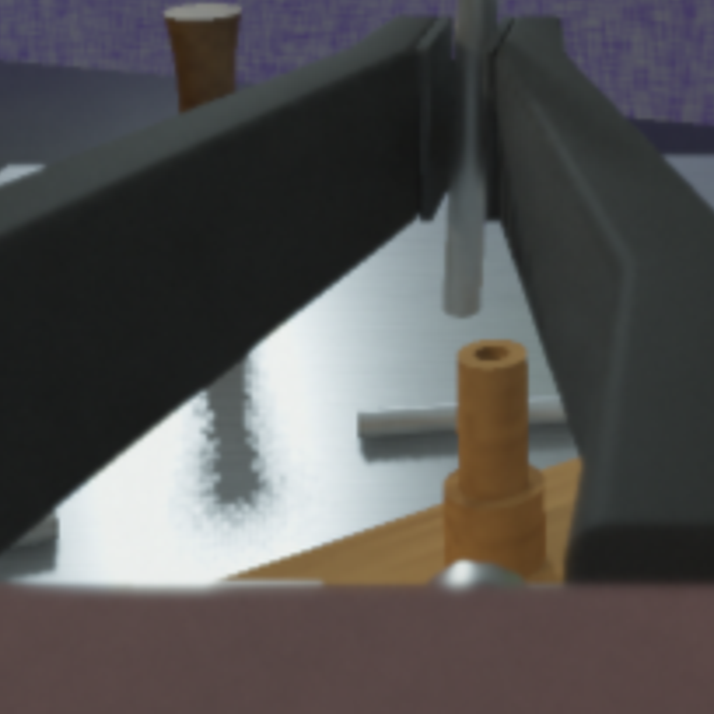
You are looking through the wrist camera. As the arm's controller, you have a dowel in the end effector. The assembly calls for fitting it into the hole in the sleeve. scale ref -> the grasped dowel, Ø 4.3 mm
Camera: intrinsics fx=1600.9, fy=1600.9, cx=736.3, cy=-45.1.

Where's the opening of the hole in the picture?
(491, 353)

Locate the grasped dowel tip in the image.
(461, 307)

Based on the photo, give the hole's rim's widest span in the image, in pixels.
36

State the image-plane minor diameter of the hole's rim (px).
15

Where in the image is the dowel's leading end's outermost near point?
(461, 318)

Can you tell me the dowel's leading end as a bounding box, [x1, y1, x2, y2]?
[442, 297, 480, 317]

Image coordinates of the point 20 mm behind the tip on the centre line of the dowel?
(470, 146)

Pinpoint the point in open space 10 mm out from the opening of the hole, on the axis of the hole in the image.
(490, 277)

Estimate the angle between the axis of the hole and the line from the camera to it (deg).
66

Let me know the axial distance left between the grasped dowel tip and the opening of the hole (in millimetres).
14.4

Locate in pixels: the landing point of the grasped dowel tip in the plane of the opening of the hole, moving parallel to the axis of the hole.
(463, 427)

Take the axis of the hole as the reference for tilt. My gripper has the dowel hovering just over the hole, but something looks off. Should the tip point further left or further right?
Further right.

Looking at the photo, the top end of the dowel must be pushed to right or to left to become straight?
left

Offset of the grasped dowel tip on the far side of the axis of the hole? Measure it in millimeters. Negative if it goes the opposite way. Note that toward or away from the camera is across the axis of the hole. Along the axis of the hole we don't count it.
-19.7

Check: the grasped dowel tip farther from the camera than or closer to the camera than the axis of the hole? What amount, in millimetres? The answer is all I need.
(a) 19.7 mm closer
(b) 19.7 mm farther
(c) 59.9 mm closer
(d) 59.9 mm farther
a

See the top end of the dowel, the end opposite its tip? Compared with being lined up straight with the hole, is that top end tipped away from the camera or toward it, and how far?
Toward the camera, 10 degrees.

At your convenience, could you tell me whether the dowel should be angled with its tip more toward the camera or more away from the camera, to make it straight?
Toward
